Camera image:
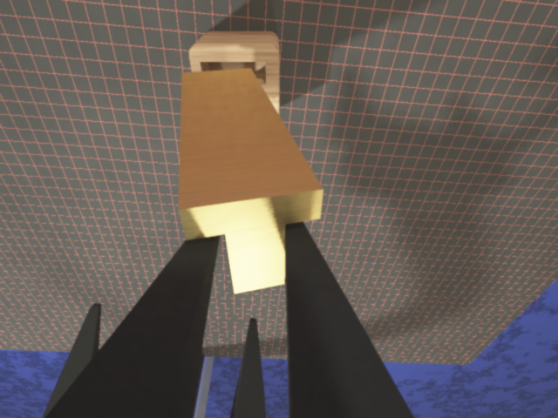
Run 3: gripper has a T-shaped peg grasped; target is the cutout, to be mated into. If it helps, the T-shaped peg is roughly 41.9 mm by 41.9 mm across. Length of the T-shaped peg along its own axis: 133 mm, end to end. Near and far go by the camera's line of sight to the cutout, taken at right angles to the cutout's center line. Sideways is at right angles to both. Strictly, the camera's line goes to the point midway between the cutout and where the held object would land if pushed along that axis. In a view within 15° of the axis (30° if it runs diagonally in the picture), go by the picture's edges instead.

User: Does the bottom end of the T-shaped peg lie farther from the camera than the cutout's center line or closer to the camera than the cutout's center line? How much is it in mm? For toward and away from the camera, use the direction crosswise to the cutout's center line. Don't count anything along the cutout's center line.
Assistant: 1.2 mm closer

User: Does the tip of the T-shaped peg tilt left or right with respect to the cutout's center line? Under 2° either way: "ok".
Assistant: Left

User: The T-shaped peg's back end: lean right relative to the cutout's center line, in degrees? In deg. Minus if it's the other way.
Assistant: 12

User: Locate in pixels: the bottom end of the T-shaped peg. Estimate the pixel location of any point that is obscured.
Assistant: (221, 104)

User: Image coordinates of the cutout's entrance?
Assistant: (235, 94)

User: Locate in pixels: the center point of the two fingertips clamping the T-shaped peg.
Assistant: (253, 211)

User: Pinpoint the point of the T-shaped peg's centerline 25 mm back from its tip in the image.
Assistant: (225, 119)

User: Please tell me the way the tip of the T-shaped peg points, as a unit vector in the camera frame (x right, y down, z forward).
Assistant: [-0.23, -0.62, 0.75]

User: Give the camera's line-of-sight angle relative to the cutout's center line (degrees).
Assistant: 20

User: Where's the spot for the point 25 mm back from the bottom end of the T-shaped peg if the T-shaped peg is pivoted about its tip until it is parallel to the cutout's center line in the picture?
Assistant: (215, 119)

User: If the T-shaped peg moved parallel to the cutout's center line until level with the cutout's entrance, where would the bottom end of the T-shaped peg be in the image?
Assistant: (227, 89)

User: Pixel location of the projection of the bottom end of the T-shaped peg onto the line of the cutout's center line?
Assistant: (231, 110)
